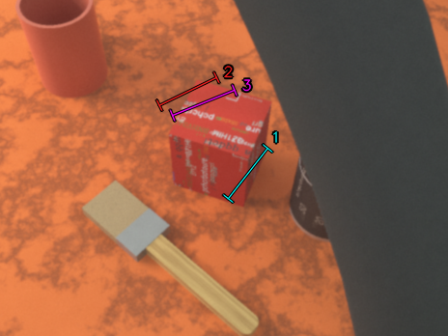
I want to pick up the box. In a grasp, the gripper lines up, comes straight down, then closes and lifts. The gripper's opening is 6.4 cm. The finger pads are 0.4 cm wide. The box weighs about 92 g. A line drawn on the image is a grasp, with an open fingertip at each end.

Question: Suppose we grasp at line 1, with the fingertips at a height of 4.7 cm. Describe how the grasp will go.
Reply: A finger hits the box on the way in.
